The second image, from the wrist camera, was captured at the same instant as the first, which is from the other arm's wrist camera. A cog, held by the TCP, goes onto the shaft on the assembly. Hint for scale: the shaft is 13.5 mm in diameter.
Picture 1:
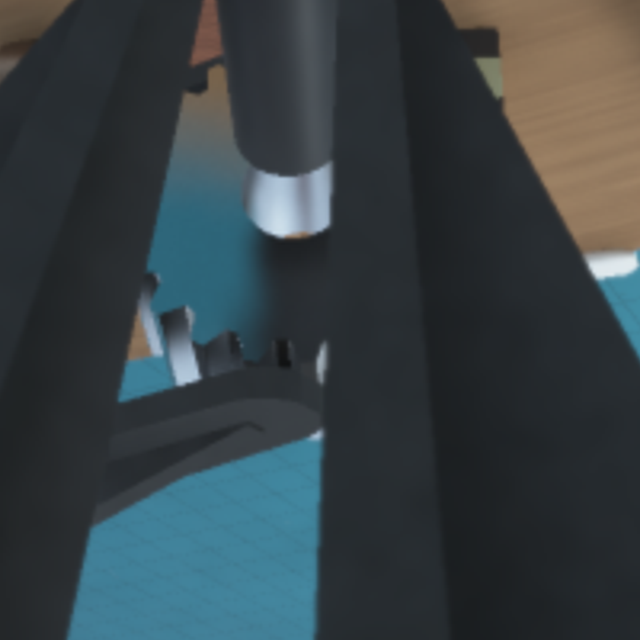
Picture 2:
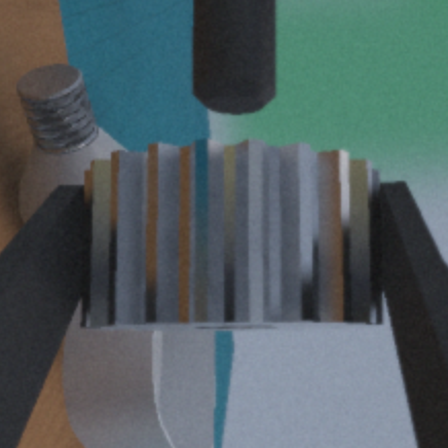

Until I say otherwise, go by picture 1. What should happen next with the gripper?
It's lined up and straight, so guide it straight on.
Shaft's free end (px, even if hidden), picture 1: (291, 136)
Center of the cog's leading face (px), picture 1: (294, 188)
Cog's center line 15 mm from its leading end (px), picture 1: (299, 246)
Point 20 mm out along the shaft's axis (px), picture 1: (297, 221)
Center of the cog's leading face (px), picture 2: (234, 178)
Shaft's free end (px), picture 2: (234, 105)
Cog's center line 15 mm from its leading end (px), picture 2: (234, 273)
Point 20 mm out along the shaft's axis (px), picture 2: (234, 229)
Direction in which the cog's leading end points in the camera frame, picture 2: [-0.01, -0.99, 0.14]
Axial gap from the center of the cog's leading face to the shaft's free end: 11.9 mm
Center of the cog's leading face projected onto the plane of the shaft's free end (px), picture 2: (234, 105)
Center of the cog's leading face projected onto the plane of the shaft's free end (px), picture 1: (290, 136)
